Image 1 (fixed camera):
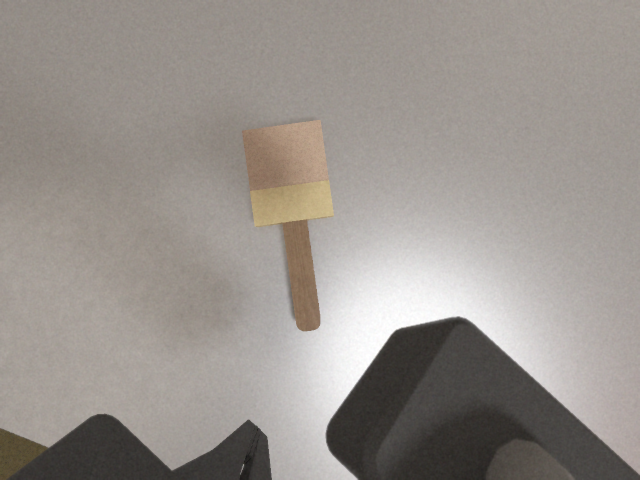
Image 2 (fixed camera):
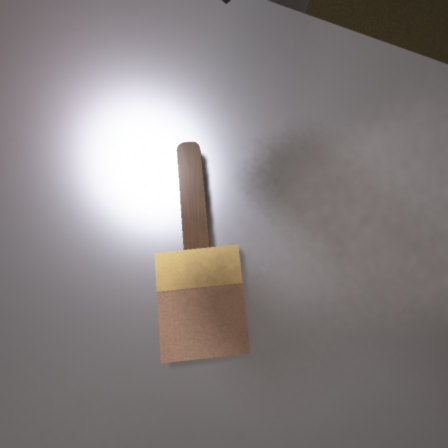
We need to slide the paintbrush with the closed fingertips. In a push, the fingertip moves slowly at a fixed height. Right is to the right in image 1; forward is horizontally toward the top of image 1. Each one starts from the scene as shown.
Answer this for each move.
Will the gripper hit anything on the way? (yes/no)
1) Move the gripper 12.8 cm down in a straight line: yes
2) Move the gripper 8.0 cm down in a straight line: no
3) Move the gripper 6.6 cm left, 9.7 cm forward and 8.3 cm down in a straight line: no
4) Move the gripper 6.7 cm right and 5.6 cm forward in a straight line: no
